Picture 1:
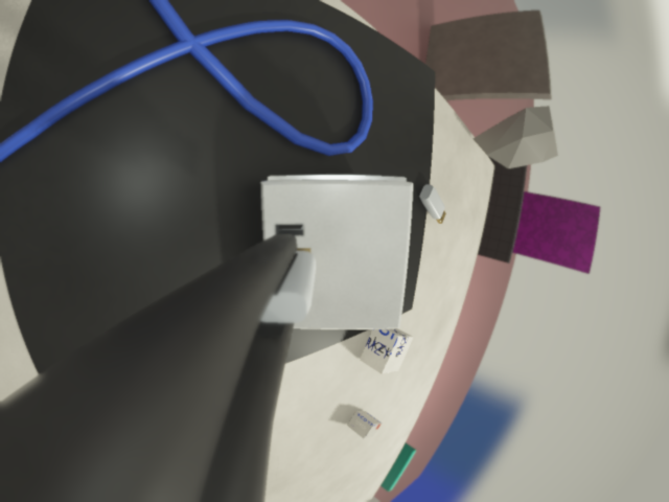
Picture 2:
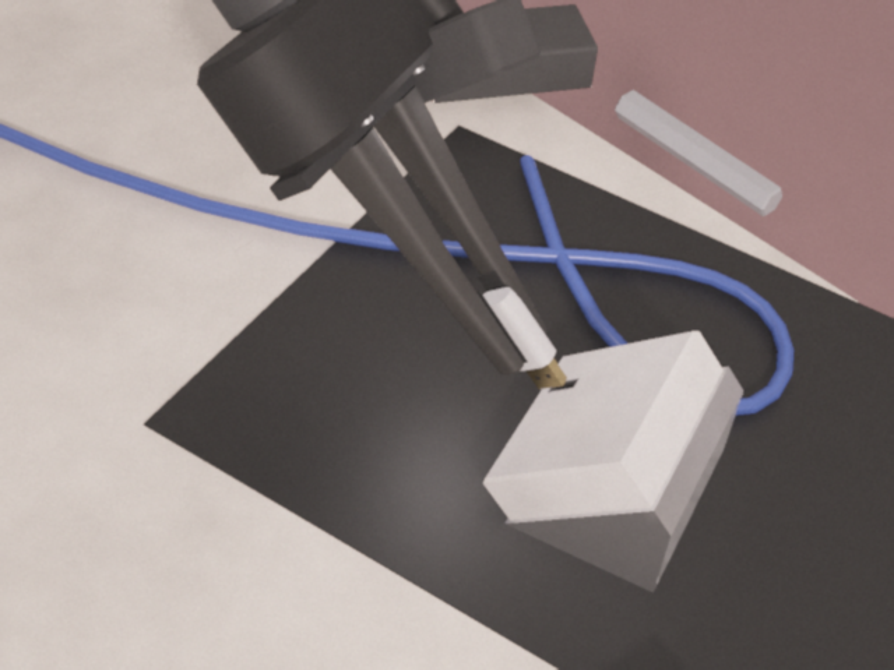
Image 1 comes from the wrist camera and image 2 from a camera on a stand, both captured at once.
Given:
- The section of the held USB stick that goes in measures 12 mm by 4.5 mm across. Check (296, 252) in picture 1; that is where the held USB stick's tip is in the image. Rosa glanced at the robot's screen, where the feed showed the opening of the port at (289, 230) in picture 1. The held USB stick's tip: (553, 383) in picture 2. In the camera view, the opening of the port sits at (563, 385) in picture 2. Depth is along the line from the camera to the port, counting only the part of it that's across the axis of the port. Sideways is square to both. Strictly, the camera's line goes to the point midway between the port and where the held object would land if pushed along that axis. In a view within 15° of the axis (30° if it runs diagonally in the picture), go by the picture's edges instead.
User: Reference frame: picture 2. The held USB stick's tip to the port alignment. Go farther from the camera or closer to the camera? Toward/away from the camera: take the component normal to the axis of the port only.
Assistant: farther

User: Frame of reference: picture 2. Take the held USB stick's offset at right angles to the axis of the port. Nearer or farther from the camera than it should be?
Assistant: nearer

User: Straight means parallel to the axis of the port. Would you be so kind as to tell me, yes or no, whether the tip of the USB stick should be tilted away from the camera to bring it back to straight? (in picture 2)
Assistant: No

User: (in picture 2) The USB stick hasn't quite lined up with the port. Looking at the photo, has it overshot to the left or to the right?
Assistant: It has overshot to the left.
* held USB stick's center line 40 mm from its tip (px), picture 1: (280, 302)
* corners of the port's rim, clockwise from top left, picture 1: (275, 224), (303, 224), (303, 235), (275, 235)
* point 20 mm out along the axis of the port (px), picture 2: (536, 345)
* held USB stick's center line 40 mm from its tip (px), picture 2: (496, 304)
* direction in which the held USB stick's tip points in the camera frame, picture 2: [0.54, 0.74, 0.40]
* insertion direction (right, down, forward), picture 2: [0.54, 0.76, 0.36]
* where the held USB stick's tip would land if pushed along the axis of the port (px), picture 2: (562, 398)
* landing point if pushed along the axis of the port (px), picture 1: (299, 247)

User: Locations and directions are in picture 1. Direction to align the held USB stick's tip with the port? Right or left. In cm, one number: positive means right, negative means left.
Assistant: -0.7

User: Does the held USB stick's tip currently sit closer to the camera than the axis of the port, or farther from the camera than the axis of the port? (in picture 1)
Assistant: farther
